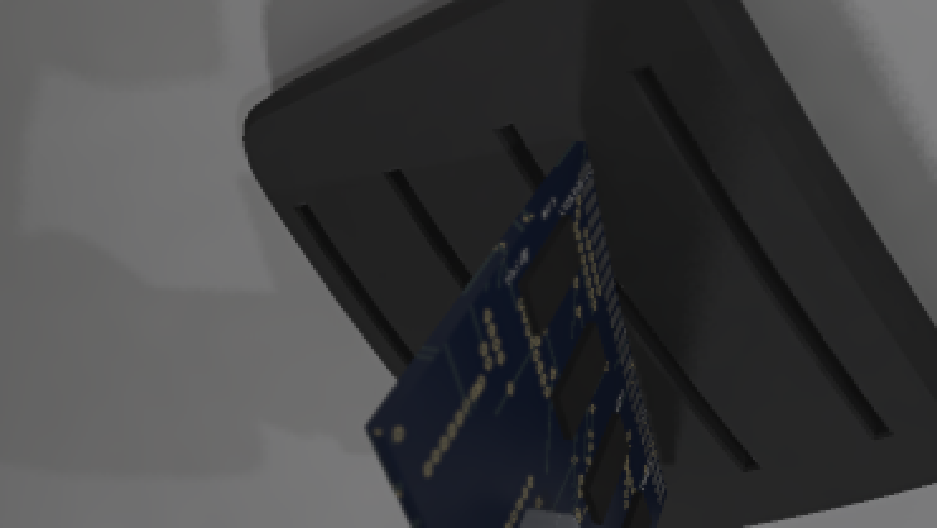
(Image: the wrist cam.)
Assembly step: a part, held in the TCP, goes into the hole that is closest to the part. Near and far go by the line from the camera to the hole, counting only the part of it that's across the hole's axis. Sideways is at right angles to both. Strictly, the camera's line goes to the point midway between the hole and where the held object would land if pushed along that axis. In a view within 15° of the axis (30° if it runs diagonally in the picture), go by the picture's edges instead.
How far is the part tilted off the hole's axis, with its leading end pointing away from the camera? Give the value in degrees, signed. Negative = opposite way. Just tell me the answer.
+1
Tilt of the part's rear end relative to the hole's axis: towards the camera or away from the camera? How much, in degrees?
1° towards
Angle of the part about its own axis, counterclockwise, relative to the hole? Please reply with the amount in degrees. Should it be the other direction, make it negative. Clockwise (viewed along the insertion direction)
-23
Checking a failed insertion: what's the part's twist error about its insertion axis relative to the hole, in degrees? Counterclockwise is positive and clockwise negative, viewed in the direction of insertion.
-23°
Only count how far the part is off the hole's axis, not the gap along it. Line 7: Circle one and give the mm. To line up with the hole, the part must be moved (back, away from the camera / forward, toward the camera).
Forward, toward the camera, 2.7 mm
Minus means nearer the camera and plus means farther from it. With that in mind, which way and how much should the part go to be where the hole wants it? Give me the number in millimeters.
-2.7 mm
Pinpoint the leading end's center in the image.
(622, 340)
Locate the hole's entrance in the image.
(632, 319)
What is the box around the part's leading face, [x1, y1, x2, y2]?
[574, 147, 666, 487]
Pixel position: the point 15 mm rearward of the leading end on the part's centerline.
(587, 420)
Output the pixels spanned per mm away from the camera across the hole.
5.7
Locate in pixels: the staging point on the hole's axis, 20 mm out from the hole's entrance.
(580, 427)
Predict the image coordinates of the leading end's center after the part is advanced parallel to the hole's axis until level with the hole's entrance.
(626, 332)
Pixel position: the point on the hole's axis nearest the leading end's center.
(629, 326)
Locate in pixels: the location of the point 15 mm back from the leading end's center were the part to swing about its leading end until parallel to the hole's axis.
(583, 421)
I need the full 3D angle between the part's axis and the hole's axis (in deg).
2
